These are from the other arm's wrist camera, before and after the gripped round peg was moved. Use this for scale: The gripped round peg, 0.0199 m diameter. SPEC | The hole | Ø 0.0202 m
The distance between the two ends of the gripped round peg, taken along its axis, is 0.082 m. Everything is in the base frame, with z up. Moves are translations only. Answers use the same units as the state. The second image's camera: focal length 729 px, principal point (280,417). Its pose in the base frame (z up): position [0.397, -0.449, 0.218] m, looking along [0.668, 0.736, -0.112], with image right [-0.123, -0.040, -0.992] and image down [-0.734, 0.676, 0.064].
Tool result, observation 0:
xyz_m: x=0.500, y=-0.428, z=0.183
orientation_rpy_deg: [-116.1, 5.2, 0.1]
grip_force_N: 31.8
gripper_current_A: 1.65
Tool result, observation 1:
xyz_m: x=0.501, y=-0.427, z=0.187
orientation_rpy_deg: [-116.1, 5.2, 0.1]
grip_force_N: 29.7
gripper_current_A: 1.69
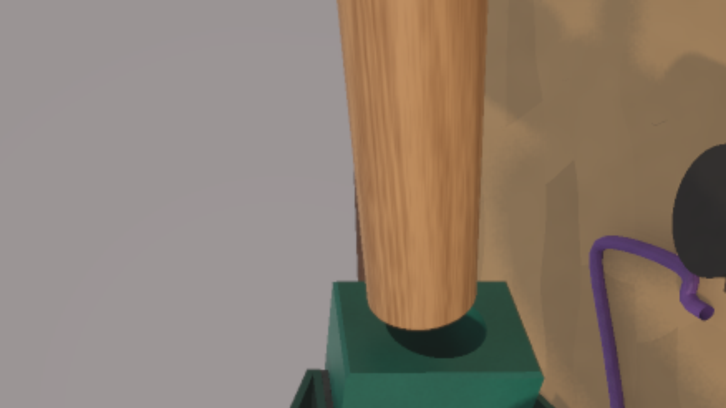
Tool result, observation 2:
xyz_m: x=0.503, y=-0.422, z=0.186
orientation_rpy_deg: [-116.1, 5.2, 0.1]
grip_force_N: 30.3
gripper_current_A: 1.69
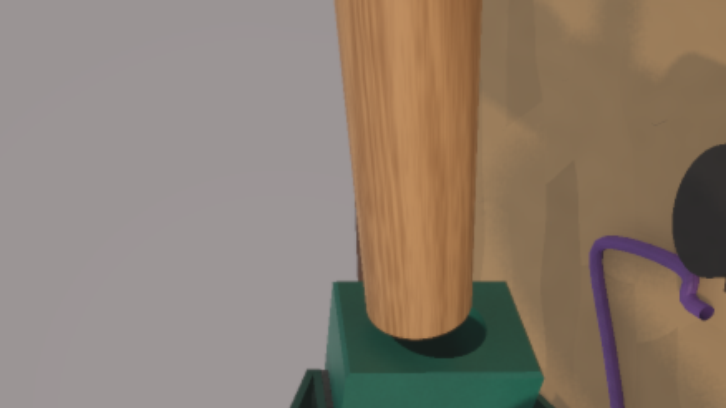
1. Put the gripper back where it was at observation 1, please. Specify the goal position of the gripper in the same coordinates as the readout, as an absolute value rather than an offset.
x=0.501, y=-0.427, z=0.187

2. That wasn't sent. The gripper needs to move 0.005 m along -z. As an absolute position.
x=0.503, y=-0.422, z=0.181
